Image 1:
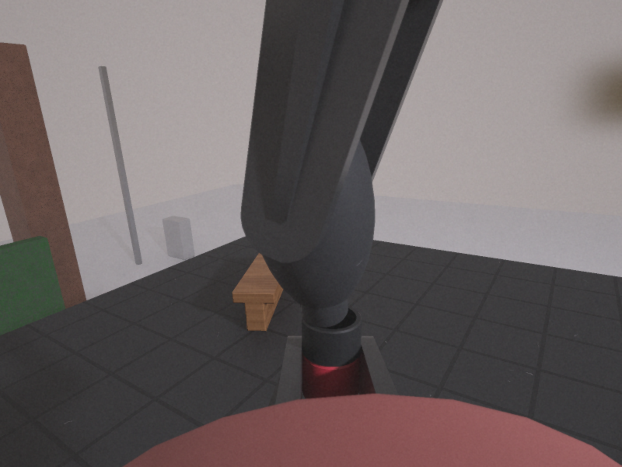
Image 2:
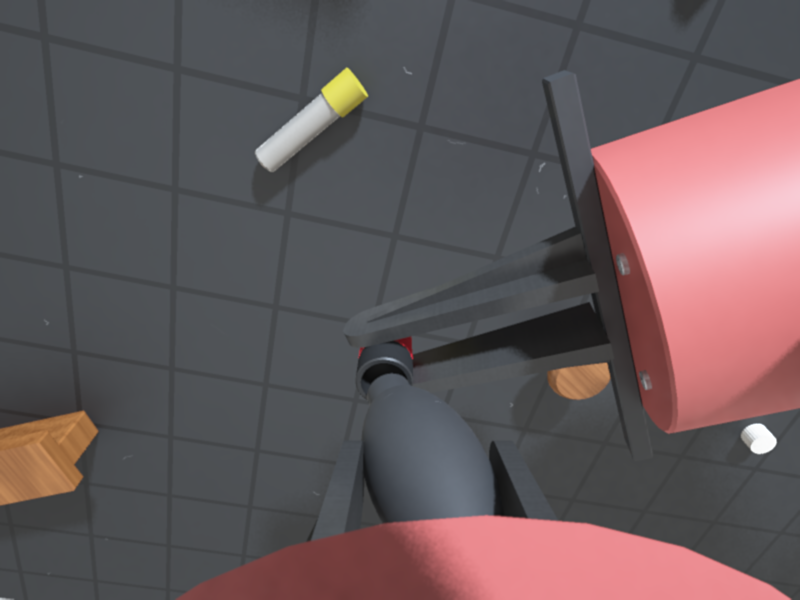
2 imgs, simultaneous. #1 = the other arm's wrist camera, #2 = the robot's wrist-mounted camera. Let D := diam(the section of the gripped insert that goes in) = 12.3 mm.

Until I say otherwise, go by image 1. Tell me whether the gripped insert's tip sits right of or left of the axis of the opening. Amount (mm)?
left, 2 mm
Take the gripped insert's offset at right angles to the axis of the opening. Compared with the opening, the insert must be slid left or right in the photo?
Right
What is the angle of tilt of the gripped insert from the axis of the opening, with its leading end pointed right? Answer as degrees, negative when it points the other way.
5
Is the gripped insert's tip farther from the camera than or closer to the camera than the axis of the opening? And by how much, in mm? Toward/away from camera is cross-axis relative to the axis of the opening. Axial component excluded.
closer, 1 mm
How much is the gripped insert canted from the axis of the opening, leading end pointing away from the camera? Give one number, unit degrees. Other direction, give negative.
17
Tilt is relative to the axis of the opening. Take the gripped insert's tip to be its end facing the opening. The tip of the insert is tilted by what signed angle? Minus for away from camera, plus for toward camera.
-17°
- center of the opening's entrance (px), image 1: [331, 316]
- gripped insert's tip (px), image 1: [324, 310]
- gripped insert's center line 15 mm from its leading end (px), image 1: [319, 266]
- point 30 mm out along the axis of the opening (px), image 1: [333, 206]
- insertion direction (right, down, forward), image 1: [0.00, 0.95, 0.30]
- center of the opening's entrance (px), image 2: [384, 382]
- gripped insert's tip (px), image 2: [388, 391]
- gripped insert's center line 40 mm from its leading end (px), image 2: [441, 502]
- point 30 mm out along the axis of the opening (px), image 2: [379, 461]
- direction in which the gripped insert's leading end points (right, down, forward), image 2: [-0.30, -0.42, 0.86]
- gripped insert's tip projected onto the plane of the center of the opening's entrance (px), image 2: [388, 387]
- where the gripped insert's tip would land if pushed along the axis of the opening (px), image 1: [324, 316]
